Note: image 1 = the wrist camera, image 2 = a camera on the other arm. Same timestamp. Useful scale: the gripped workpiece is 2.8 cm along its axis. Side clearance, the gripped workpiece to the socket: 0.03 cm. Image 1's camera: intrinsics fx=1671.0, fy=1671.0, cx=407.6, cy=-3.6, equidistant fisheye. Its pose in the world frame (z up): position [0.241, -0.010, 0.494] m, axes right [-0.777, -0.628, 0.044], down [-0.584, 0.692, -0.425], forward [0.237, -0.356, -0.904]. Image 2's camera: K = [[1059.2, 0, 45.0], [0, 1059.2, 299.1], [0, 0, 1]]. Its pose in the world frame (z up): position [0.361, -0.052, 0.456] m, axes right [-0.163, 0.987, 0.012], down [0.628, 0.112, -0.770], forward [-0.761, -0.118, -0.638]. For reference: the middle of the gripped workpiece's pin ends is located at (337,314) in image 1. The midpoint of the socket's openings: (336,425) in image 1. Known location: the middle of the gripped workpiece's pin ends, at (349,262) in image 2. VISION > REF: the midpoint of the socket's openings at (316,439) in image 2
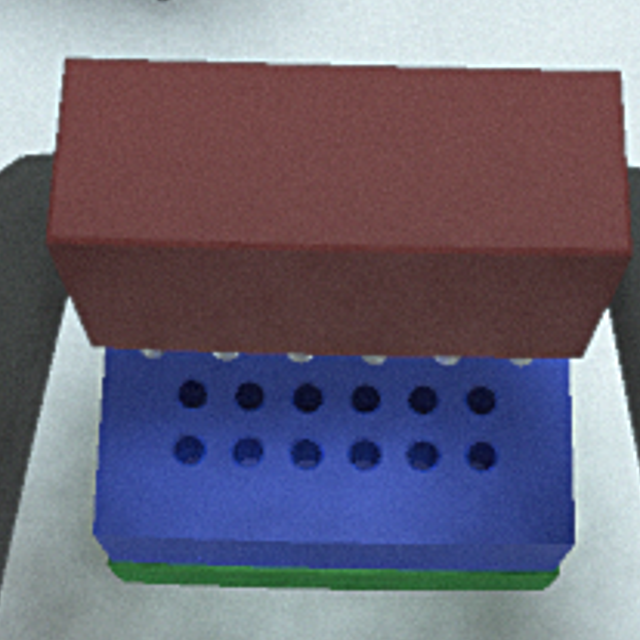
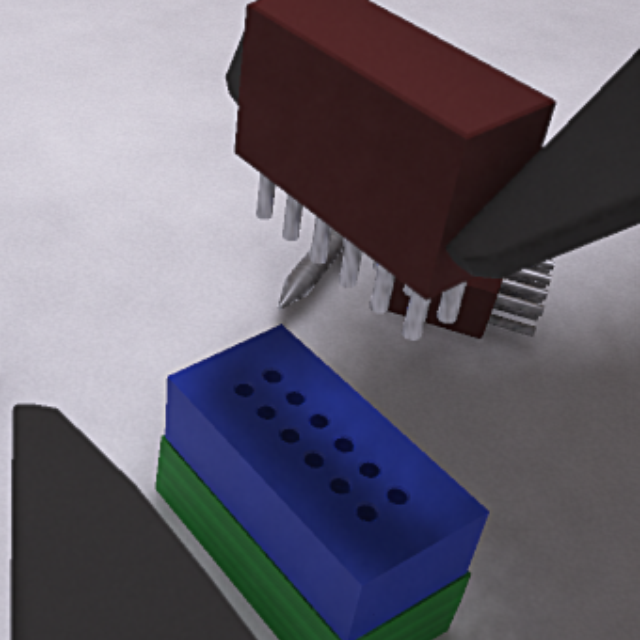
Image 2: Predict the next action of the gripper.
It's lined up and straight, so guide it straight in.

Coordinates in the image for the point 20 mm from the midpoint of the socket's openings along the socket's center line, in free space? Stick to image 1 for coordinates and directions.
(337,359)

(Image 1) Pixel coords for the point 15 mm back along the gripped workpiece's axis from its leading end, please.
(339,238)

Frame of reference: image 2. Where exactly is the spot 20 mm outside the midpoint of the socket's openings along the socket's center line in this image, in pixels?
(336,332)

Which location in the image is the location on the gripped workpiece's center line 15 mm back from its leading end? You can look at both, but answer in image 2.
(369,155)

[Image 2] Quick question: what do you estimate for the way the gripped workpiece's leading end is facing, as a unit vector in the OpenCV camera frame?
[0.05, 0.75, 0.66]

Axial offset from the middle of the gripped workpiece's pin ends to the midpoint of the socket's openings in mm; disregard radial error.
31 mm

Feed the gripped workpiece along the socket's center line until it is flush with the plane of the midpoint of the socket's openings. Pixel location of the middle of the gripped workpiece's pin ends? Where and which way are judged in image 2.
(317,438)

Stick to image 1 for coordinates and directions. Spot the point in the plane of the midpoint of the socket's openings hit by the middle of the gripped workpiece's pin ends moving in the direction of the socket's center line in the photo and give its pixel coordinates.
(335,426)

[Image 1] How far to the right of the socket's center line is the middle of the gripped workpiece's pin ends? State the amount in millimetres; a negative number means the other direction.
0
